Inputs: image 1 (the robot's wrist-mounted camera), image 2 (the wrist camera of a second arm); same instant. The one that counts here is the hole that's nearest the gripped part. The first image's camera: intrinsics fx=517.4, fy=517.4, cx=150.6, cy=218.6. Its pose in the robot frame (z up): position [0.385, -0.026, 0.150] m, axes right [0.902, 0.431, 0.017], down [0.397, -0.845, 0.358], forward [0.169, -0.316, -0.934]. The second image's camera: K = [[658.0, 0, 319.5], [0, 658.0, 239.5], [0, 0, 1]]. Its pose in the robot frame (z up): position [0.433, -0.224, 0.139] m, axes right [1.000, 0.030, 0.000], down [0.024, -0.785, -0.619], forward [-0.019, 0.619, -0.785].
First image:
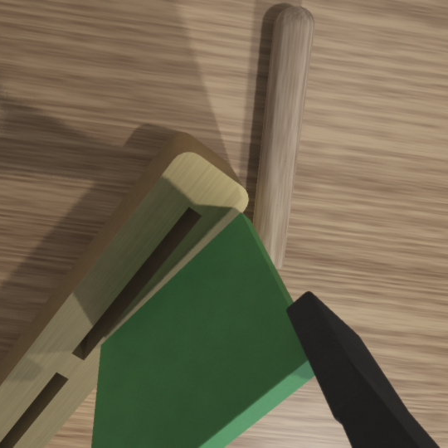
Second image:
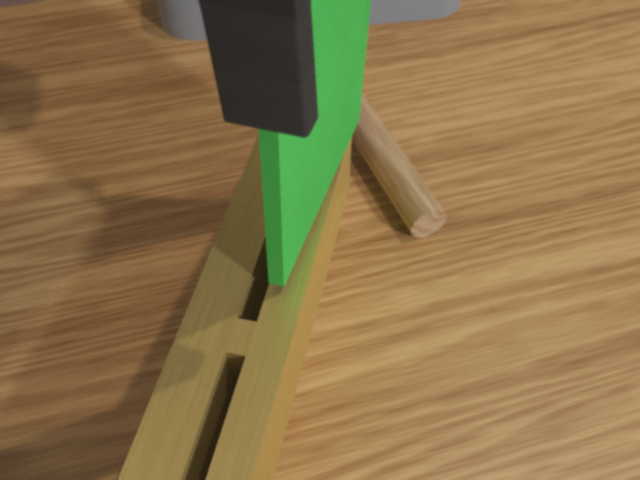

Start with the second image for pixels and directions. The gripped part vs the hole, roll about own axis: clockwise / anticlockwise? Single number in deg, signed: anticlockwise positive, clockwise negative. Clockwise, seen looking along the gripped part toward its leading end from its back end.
-7

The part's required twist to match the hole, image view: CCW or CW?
CCW

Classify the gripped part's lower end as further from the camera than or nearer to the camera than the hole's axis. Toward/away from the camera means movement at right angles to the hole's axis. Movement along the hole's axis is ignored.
further

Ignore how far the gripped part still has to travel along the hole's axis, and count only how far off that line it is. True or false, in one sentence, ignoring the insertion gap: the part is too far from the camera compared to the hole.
True, it is too far from the camera.

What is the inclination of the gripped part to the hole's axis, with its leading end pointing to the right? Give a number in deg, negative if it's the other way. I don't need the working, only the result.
-1

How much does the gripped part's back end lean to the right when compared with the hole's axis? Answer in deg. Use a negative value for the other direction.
1

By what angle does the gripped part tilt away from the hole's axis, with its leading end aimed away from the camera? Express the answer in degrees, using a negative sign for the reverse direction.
1
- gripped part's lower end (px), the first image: [171, 285]
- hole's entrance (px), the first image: [133, 288]
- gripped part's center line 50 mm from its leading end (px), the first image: [185, 389]
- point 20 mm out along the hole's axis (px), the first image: [132, 320]
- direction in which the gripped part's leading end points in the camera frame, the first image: [-0.03, -0.39, 0.92]
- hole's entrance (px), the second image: [280, 219]
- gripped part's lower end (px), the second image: [318, 193]
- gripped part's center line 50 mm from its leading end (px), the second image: [323, 49]
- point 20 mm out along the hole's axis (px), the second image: [277, 170]
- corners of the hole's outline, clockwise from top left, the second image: [299, 137], [316, 139], [256, 321], [236, 318]
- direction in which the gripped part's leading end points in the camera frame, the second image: [-0.03, 0.60, 0.80]
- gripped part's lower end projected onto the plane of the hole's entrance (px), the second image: [318, 199]
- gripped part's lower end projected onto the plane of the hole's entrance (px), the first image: [171, 281]

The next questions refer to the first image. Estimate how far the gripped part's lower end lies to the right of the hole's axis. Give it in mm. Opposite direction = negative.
13.0

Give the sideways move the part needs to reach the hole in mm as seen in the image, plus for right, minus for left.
-13.0 mm
